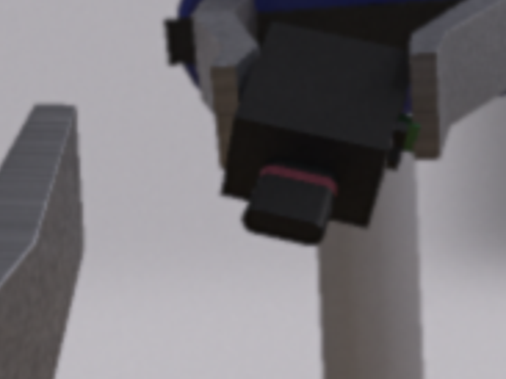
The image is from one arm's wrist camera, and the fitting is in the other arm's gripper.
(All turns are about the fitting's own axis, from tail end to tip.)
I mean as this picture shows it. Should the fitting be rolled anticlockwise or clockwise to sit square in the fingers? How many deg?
Anticlockwise, 16°
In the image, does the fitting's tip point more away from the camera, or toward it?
Toward
